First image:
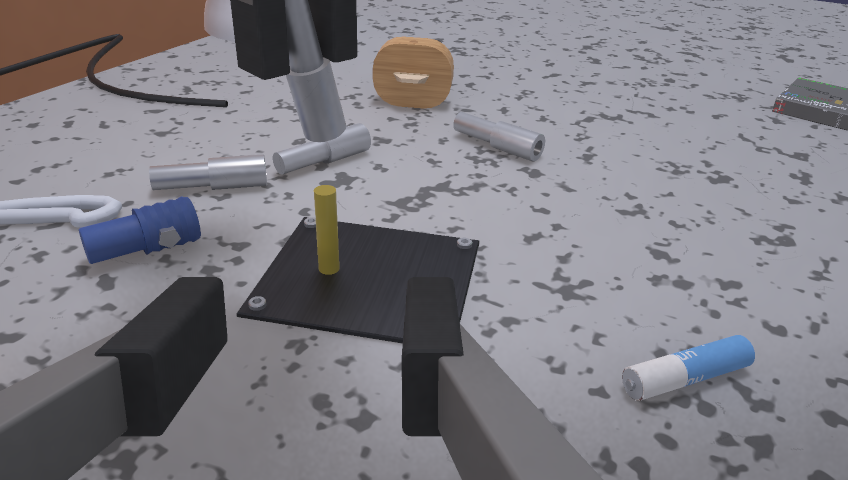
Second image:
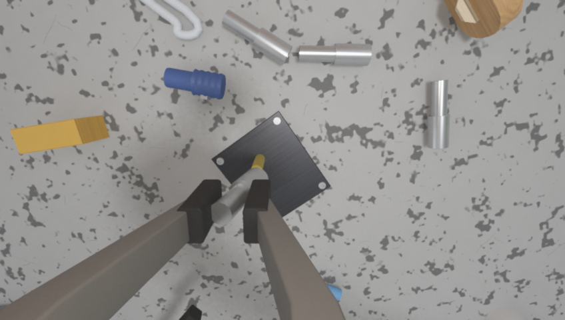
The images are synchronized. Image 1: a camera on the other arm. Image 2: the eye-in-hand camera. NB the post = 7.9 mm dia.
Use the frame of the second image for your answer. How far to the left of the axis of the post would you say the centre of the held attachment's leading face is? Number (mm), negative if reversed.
-1.8
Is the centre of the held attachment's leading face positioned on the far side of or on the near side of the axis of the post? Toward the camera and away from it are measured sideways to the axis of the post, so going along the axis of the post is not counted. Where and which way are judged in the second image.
Near side
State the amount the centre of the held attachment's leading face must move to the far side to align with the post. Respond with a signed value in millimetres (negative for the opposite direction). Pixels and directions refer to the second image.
1.7
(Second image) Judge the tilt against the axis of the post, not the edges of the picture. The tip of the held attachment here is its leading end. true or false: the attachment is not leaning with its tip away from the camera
true
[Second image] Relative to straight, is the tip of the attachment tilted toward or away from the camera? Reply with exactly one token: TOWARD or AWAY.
TOWARD
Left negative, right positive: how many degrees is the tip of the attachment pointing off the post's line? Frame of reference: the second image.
13°
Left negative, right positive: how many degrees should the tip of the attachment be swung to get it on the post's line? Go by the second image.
-13°
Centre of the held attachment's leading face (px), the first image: x=325, y=130
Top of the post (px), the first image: x=324, y=190
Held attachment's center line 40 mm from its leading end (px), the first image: x=293, y=17
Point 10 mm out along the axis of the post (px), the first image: x=323, y=164
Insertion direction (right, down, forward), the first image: [-0.03, 0.84, 0.54]
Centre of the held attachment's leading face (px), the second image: x=257, y=178
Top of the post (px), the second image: x=256, y=170
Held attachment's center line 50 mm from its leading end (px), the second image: x=220, y=214
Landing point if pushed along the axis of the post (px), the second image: x=259, y=169
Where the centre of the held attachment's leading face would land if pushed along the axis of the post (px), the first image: x=328, y=186
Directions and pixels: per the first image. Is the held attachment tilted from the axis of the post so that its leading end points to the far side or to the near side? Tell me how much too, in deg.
Far side, 9°
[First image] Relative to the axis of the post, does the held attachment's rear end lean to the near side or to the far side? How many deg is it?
Near side, 9°
